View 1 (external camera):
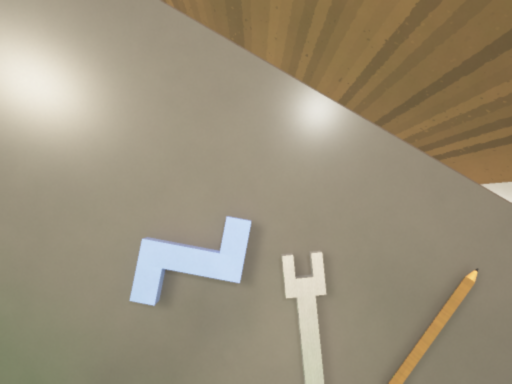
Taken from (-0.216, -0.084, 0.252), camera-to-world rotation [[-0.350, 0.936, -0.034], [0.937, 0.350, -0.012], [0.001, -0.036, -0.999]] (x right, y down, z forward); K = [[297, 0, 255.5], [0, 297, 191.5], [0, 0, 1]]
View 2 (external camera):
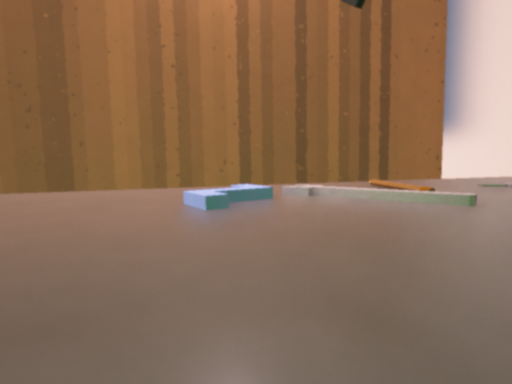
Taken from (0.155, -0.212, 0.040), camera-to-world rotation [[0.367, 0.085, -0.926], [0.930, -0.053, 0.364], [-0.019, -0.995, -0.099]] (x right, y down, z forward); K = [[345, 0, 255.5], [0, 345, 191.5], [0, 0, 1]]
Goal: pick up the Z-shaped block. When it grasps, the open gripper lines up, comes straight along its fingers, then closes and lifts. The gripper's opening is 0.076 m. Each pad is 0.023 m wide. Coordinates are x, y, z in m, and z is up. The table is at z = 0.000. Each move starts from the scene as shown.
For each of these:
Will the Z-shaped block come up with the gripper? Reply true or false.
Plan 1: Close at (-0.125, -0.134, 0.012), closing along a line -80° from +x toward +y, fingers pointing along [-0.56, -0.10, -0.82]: true
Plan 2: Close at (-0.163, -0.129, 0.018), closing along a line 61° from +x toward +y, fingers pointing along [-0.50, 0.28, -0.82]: false
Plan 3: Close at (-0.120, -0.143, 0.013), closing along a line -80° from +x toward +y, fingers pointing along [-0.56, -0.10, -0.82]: true
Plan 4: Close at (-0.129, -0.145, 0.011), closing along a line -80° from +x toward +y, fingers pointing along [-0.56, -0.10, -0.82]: true
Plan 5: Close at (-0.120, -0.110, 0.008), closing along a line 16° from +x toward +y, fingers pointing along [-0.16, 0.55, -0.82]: false
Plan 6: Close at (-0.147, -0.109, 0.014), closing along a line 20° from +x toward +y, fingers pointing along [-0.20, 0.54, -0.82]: true
